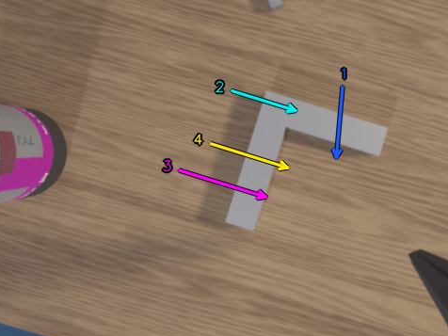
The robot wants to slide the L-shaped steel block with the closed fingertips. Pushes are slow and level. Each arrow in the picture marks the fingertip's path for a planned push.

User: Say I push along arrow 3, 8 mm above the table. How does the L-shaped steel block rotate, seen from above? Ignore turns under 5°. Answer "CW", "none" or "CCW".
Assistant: CCW
